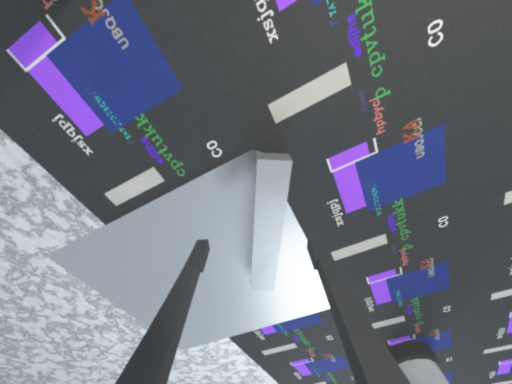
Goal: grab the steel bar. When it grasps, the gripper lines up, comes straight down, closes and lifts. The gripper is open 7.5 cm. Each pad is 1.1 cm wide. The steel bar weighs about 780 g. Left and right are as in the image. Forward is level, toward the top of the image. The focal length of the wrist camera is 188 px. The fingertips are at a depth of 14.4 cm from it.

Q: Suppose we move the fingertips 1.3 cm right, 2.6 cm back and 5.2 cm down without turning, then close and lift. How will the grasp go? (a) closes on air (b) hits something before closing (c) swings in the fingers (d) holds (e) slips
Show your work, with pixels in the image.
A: Open fingertips: [234, 228] and [304, 226]
Their height above the table: 0.8 cm
Way in: clear.
The fingers overlap it by 1.2 cm from their tips.
Width at the pads: 2.9 cm
Once gripped, the pads press on it head-on.
Weight: about 780 g
Center of mass: [266, 231], 0.4 cm horizontally from the middle of where it's gripped
The pads can hold that.
Answer: d
